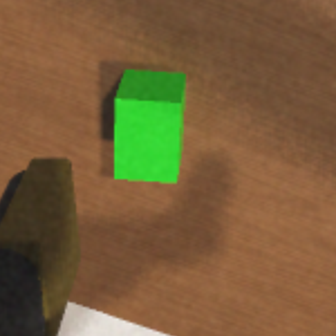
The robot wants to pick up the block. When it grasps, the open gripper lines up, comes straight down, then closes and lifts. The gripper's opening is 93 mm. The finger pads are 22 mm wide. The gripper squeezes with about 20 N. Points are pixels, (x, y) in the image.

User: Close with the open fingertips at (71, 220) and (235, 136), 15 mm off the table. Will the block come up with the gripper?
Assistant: No.
